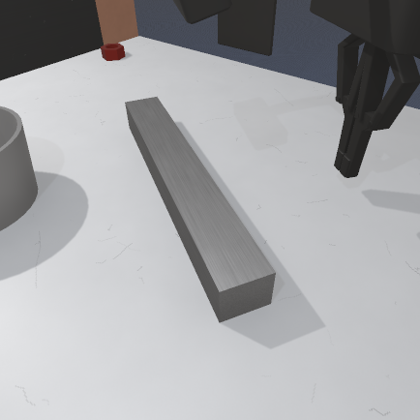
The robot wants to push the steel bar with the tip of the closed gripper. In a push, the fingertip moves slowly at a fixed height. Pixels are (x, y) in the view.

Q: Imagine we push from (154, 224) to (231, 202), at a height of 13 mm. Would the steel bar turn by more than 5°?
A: Yes.
